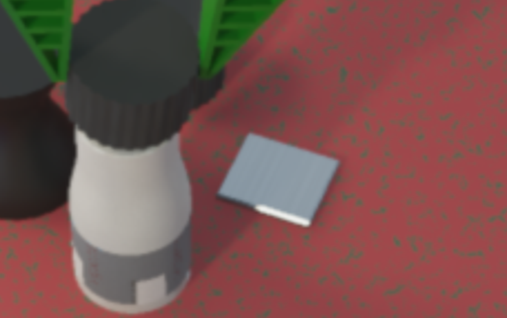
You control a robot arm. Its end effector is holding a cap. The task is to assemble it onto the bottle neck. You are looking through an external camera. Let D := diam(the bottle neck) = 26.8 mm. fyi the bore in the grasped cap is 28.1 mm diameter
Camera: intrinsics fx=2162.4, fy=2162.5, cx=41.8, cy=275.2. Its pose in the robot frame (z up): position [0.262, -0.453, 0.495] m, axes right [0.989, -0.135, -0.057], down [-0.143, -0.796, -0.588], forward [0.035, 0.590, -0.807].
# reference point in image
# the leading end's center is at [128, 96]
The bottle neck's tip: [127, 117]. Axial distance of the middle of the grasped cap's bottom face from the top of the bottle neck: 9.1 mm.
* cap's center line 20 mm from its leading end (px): [133, 51]
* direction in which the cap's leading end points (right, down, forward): [-0.03, 0.49, 0.87]
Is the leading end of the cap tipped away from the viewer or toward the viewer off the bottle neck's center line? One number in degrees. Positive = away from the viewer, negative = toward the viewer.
7
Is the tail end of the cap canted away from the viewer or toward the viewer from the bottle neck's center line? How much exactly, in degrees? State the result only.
toward, 7°
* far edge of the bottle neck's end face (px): [125, 79]
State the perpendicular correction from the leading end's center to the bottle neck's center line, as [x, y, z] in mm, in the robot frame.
[-0.4, 1.0, 0.0]
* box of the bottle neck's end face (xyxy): [77, 79, 176, 155]
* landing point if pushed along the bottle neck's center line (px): [129, 119]
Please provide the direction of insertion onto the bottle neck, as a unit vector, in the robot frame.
[0.00, 0.00, -1.00]
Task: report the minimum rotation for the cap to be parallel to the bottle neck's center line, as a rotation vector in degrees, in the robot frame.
[-7, -4, 0]
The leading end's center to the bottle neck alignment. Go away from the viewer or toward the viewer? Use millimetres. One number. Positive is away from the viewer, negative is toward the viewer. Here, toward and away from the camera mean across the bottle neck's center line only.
1.0
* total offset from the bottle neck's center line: 1.1 mm
